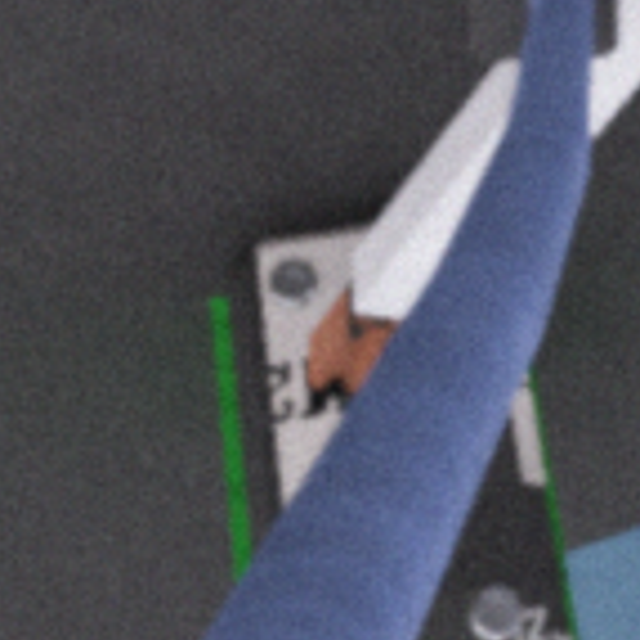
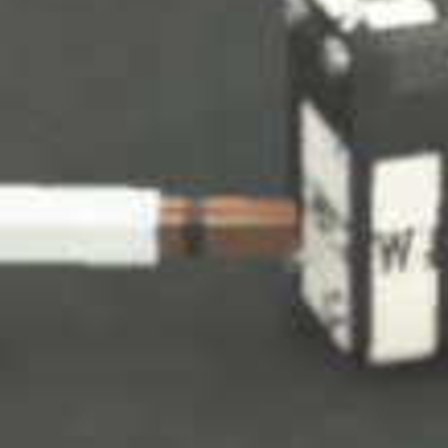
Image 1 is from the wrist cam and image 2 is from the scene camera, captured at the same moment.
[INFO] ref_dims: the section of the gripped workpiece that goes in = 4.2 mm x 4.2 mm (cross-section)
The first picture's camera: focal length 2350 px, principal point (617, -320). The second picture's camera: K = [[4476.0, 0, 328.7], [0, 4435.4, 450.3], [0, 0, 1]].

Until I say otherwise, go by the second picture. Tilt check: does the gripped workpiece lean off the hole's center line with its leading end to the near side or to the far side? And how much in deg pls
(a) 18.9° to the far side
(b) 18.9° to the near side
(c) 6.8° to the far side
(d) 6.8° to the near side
b
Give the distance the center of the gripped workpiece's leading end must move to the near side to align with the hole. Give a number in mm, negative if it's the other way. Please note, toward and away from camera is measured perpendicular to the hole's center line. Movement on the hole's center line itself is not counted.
0.0
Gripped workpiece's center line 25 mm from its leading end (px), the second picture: (50, 224)
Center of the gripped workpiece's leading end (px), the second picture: (295, 230)
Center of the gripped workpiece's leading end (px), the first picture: (333, 364)
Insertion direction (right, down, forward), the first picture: [-0.06, 0.60, 0.80]
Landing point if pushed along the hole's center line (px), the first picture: (335, 382)
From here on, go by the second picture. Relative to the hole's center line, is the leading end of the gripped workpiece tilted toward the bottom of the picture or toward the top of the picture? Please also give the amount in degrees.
Down, 9.9°
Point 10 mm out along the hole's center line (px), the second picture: (238, 239)
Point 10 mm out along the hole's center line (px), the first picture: (329, 333)
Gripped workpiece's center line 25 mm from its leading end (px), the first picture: (446, 222)
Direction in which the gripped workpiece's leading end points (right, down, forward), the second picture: [1.00, 0.02, -0.03]
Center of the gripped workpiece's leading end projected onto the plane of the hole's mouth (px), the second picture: (331, 224)
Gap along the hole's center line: 3.9 mm
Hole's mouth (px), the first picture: (334, 381)
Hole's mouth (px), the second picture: (331, 225)
